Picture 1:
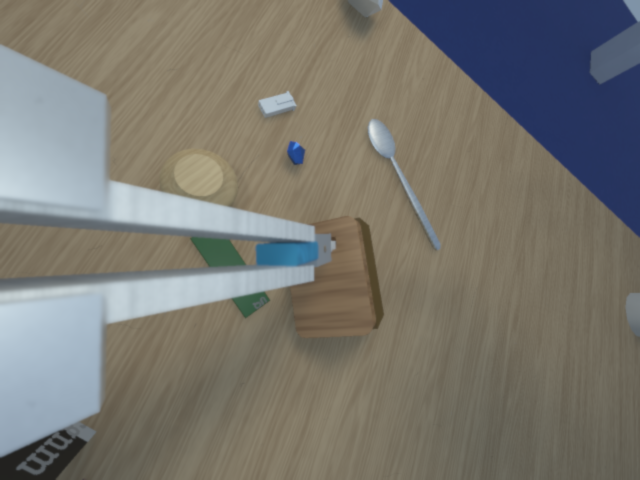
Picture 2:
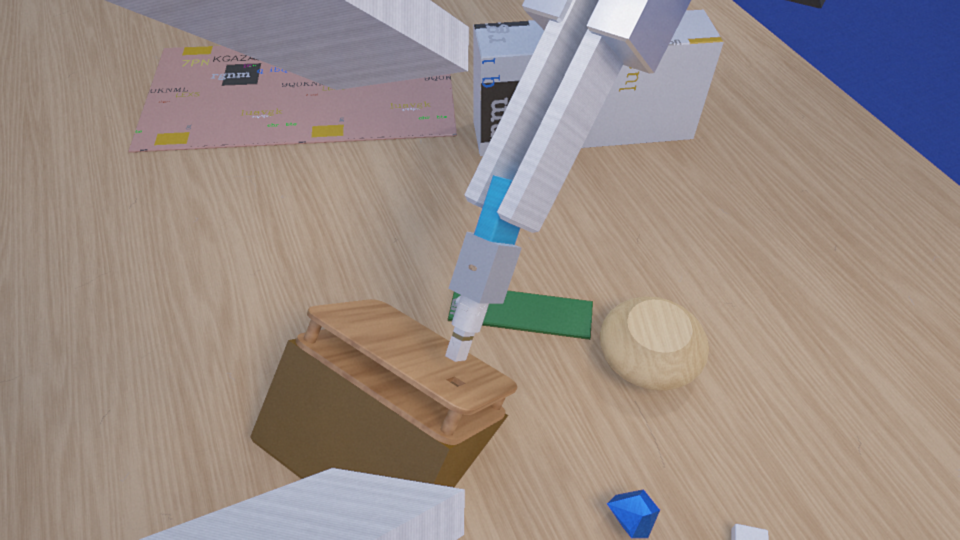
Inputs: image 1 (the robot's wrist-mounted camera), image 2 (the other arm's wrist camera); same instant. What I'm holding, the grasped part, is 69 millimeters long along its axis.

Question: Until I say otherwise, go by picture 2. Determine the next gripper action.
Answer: Tilt the grasped part's back end 6° to the right and 2° toward the viewer, pivoting on its tip. Twist it 10° anticlockwise, as seen from its back end. Shift the grasped part 4 mm to the right and 1 mm away from the viewer. Then slide it straight in.
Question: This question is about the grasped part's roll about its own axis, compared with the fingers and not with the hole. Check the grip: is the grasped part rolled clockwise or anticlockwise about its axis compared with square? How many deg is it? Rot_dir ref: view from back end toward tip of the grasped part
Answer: 0°
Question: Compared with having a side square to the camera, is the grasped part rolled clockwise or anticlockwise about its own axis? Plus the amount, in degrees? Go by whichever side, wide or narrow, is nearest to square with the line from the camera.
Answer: Clockwise, 32°
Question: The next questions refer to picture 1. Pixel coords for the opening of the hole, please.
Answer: (330, 241)
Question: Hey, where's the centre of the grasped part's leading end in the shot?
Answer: (330, 245)
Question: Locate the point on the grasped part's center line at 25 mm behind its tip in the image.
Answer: (317, 247)
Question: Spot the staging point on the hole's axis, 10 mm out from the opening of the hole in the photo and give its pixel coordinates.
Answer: (326, 240)
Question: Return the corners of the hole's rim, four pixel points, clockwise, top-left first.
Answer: (325, 238), (335, 236), (336, 244), (326, 246)
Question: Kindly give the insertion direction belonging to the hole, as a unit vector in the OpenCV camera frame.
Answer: [0.35, 0.03, 0.94]
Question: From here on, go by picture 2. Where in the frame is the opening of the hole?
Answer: (455, 381)
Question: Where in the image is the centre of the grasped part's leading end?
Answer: (455, 358)
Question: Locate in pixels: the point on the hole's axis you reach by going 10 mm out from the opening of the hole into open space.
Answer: (466, 358)
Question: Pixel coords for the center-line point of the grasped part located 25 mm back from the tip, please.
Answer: (476, 296)
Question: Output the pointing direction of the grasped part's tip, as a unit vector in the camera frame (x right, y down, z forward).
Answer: [-0.31, 0.94, 0.17]
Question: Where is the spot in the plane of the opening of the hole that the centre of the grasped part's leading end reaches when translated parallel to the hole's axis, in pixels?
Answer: (446, 378)
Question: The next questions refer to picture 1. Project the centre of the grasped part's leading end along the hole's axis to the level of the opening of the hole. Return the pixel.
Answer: (334, 245)
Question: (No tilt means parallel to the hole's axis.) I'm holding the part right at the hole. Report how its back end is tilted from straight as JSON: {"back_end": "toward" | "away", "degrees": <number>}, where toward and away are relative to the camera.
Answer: {"back_end": "toward", "degrees": 2}
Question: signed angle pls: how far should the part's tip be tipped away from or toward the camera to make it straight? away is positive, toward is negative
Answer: -2°
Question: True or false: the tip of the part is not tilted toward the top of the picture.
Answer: False
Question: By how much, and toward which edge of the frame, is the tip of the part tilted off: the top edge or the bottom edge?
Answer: 6° toward the top edge
